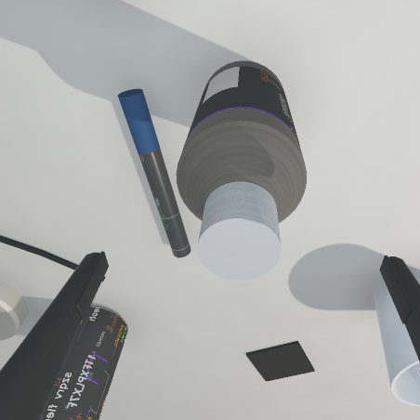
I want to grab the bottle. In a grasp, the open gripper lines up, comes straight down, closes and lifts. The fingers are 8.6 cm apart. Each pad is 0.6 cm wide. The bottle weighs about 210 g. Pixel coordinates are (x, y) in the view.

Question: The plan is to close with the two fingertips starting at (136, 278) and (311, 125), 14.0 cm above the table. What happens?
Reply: A finger catches its edge, and pushes it aside.
